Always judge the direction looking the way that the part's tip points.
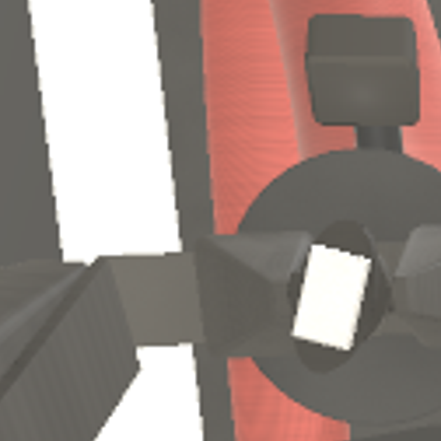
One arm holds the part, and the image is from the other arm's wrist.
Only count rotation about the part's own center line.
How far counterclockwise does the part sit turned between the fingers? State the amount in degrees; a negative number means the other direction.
18.2
